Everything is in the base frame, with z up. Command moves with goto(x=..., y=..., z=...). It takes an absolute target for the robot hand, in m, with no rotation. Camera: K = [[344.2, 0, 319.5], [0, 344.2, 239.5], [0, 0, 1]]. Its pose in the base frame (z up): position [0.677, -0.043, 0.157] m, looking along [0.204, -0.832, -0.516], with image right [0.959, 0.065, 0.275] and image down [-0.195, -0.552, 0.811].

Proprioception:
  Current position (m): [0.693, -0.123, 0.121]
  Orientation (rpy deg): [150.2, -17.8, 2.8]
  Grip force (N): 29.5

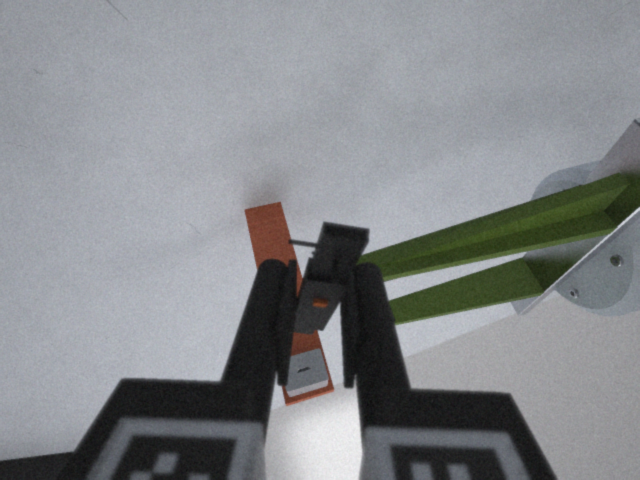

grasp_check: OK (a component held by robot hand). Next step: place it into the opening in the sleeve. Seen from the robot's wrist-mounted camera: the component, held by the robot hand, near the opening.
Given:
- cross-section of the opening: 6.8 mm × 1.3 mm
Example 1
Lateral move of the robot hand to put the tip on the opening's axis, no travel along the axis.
goto(x=0.691, y=-0.123, z=0.118)
